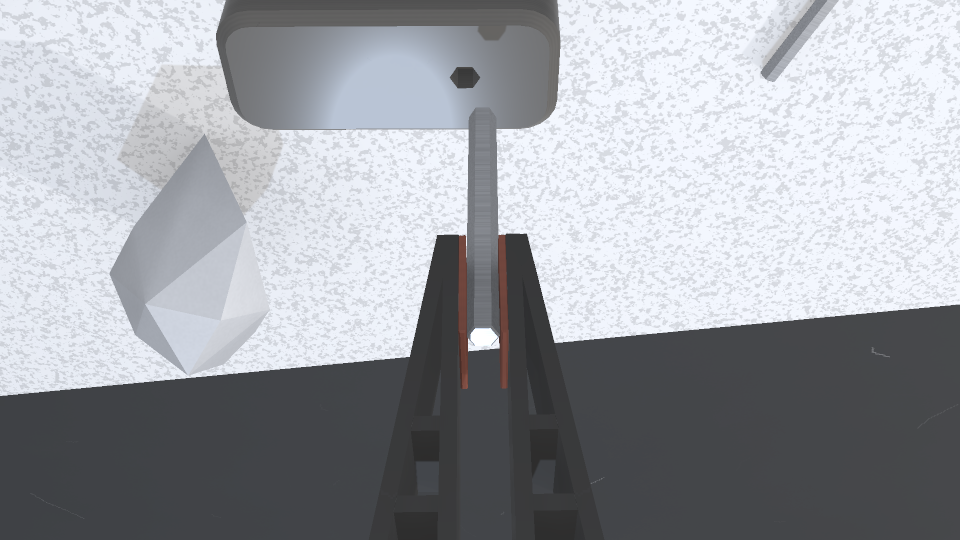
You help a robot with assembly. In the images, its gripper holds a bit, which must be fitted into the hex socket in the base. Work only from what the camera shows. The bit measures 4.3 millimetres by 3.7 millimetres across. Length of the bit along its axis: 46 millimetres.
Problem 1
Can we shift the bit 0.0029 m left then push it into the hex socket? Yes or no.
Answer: No. Tilt the bit's rear end 5° farther from the camera, pivoting on its tip. Then make that move, and slide it straight in.

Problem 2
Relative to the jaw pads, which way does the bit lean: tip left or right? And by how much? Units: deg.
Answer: 0°

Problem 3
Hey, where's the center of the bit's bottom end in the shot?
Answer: [482, 116]

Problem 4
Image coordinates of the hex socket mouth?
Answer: [464, 77]

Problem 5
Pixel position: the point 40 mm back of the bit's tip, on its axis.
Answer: [482, 299]

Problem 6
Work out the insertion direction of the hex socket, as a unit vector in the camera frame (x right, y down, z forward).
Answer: [0.01, -0.75, 0.66]

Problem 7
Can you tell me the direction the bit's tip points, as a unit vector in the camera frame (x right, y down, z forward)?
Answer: [0.00, -0.69, 0.72]

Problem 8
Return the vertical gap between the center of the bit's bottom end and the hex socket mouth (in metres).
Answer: 0.0097 m

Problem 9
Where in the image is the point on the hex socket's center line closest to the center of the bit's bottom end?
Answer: [463, 116]

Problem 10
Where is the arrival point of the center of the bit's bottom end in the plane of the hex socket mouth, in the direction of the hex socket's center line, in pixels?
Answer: [482, 77]
